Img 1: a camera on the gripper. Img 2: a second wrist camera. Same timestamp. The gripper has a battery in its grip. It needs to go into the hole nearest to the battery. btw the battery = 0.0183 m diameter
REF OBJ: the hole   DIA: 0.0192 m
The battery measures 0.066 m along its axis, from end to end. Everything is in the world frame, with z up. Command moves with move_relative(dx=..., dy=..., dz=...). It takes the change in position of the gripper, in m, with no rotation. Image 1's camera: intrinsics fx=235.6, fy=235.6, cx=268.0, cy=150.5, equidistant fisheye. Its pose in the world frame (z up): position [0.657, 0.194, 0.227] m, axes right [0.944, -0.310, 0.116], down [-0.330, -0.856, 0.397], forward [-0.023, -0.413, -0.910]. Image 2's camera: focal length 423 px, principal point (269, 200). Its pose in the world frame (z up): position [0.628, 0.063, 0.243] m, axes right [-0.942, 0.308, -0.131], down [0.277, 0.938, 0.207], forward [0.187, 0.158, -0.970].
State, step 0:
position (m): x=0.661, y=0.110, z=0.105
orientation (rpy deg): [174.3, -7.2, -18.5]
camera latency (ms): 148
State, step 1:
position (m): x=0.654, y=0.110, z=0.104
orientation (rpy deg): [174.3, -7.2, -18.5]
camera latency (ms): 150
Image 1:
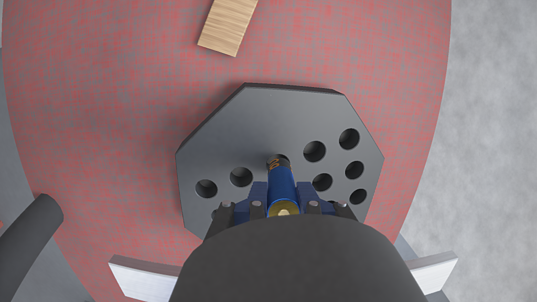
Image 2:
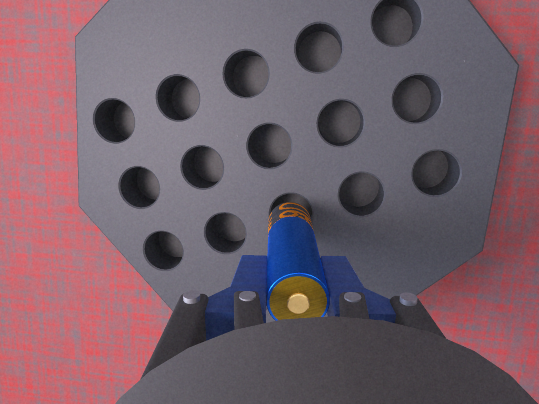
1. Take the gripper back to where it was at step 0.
move_relative(dx=0.007, dy=0.000, dz=0.001)
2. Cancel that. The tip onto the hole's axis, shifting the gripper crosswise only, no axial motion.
move_relative(dx=0.000, dy=-0.001, dz=0.000)
